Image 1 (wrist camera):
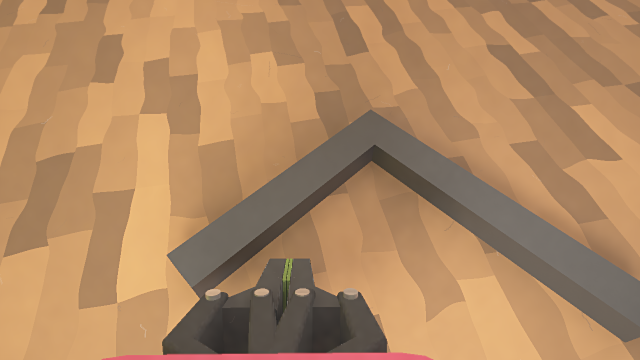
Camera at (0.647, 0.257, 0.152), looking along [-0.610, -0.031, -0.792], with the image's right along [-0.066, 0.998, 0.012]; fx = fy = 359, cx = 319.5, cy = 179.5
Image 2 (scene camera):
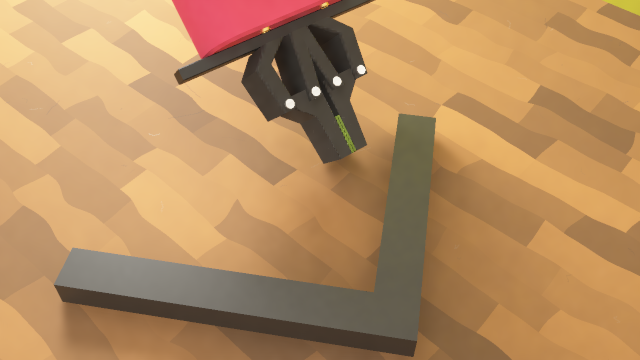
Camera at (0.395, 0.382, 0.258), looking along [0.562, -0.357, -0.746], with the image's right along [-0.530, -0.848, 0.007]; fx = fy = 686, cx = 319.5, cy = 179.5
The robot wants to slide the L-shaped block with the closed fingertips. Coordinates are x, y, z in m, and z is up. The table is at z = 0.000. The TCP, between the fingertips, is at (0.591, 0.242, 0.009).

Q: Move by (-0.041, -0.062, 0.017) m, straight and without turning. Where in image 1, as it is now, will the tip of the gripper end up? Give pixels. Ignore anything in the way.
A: (160, 171)

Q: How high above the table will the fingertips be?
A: 0.026 m

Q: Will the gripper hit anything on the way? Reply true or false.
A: true

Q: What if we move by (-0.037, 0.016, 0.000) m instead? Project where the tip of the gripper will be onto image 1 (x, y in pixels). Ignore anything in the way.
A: (333, 210)
